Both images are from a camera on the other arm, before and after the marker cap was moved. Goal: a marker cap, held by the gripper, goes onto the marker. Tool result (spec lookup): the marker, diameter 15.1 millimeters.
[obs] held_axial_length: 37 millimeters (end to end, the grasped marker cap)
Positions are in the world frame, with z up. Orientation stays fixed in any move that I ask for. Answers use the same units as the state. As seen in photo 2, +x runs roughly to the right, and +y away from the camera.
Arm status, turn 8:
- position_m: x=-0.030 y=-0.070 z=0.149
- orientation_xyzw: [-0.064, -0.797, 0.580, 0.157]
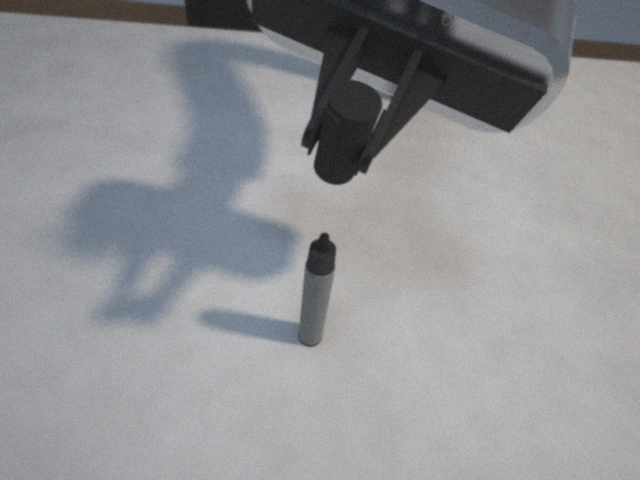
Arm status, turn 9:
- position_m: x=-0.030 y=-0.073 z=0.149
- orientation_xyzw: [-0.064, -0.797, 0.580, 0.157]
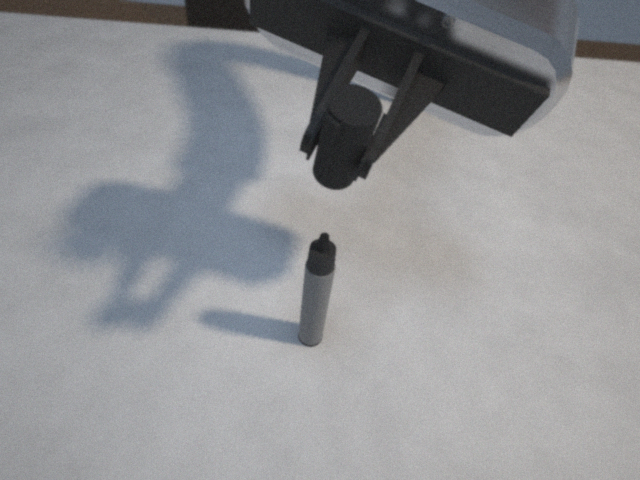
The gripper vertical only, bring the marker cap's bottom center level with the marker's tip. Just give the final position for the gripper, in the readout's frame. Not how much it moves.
x=-0.030 y=-0.073 z=0.112
